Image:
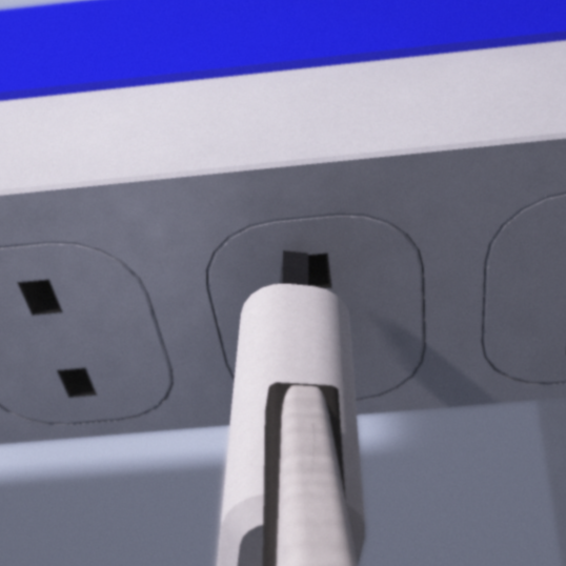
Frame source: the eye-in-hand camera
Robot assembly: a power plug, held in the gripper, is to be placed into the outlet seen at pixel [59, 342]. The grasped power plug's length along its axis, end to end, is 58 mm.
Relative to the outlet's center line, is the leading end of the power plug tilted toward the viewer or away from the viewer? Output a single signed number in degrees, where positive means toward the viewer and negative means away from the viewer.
-6
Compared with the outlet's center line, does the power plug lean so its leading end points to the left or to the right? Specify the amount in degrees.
2° right
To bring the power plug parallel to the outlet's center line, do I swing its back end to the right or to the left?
Right
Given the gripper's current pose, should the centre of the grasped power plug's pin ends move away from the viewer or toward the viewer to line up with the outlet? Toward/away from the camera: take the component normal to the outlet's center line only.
Away
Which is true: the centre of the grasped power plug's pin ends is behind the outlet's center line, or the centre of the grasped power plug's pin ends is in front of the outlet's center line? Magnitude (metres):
0.0162 m in front
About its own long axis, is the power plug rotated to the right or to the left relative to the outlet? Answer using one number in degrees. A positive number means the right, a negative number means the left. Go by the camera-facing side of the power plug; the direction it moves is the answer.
13
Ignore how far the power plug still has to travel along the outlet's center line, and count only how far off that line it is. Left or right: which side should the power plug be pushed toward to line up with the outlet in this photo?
left
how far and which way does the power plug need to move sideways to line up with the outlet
38.1 mm left
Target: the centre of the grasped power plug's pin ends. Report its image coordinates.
x=286, y=319
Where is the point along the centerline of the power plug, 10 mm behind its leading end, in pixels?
x=285, y=357
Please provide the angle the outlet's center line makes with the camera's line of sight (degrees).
48
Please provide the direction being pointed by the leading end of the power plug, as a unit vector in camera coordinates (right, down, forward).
[0.00, -0.57, 0.82]
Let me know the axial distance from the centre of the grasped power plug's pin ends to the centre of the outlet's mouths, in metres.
0.0030
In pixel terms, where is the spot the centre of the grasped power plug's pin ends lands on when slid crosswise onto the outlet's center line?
x=56, y=354
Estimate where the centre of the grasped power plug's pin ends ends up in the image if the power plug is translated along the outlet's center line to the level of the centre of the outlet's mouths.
x=286, y=306
